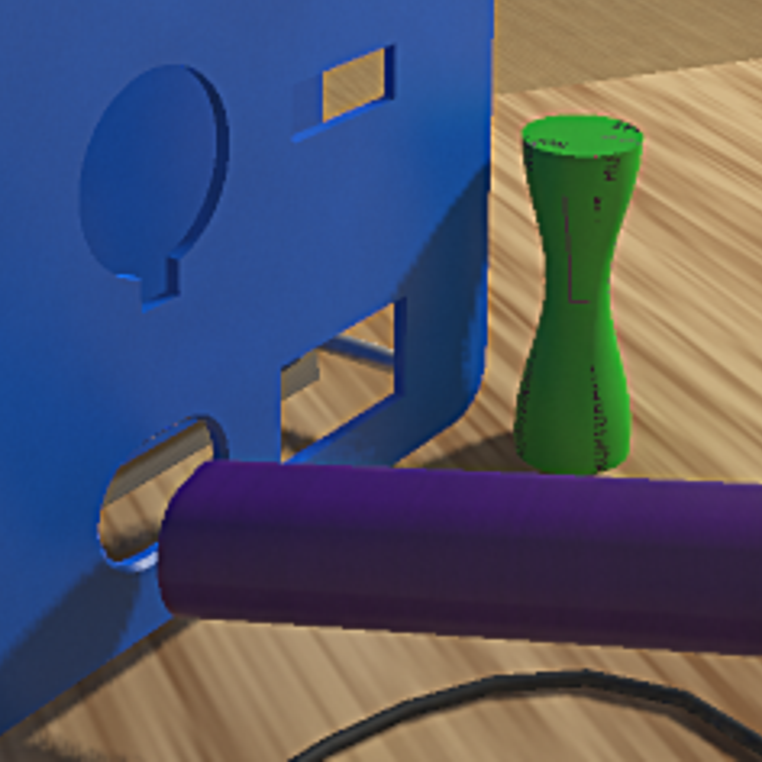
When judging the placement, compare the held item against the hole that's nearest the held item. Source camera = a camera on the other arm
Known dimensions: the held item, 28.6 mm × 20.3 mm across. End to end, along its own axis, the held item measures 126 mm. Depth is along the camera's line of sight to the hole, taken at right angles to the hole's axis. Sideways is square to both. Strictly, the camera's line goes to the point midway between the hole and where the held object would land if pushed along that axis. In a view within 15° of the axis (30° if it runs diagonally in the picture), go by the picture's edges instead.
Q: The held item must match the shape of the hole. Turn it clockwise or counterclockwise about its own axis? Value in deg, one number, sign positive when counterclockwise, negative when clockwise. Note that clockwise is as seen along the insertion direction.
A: 2
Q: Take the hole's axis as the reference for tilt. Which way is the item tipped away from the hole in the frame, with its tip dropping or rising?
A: dropping
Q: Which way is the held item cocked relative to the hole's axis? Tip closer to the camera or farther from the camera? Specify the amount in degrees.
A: 10 degrees closer
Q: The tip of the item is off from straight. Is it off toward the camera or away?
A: toward
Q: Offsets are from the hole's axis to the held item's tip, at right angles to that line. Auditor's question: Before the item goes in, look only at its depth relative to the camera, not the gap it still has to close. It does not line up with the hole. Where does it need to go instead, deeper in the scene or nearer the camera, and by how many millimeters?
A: Deeper in the scene, 3.1 mm
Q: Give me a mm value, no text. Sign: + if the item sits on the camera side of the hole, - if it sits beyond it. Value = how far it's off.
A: 3.1
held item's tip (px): (195,536)
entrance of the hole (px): (166,492)
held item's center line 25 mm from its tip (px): (344,545)
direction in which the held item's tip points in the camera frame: [-0.96, 0.03, 0.29]
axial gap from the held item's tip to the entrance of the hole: 11.1 mm
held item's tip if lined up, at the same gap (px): (217,513)
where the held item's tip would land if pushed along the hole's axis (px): (144,515)
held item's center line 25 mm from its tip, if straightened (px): (320,588)
